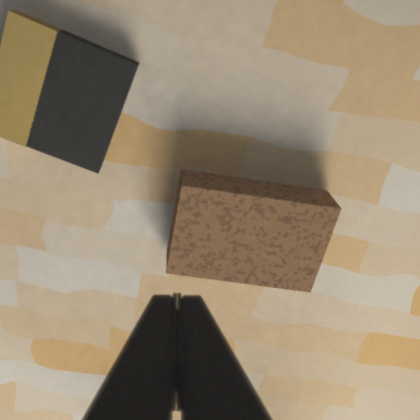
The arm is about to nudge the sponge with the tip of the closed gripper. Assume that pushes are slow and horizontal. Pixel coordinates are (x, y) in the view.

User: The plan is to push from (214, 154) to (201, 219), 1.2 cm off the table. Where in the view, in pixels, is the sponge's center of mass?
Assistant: (246, 231)

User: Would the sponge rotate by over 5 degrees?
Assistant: Yes
